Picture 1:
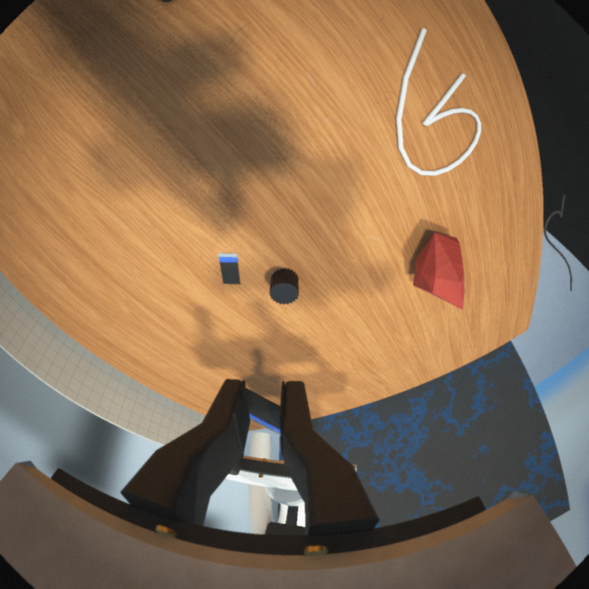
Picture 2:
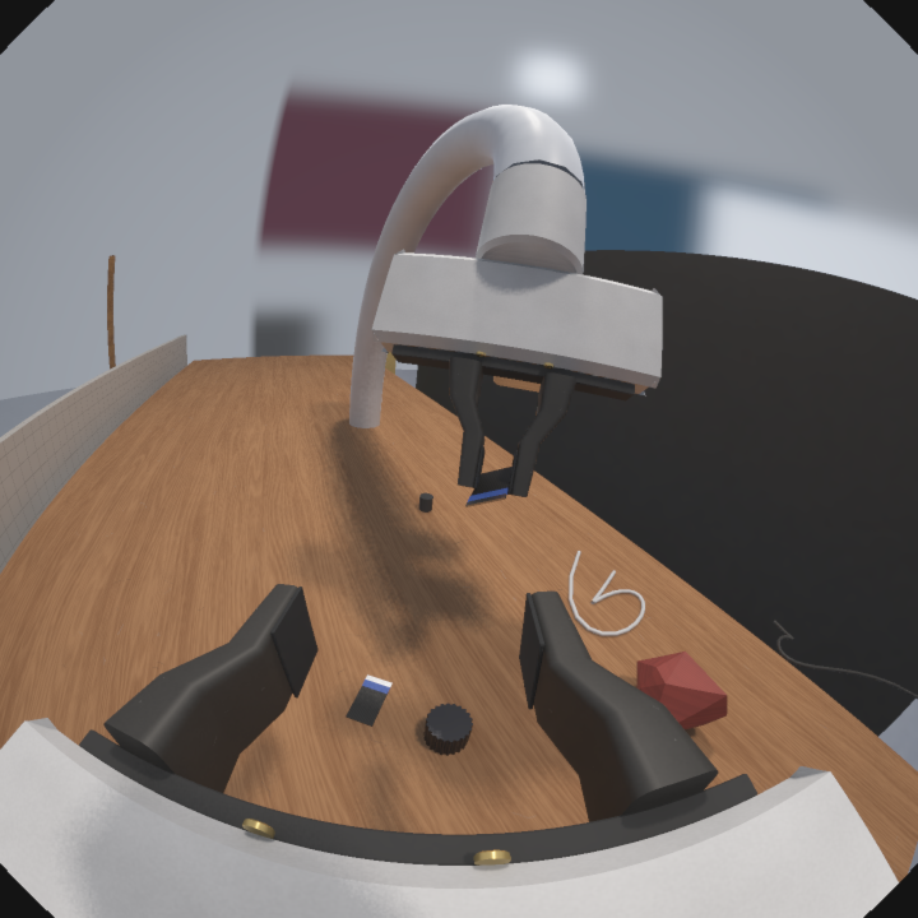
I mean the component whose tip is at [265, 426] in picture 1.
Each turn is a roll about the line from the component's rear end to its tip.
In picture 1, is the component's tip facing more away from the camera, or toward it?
away
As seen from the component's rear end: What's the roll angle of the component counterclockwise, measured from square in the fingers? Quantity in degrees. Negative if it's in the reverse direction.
-27
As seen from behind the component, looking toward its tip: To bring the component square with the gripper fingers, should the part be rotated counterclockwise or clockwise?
counterclockwise
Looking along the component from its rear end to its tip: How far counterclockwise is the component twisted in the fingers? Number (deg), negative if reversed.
-27
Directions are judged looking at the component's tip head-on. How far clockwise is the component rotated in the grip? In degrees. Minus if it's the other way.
-27
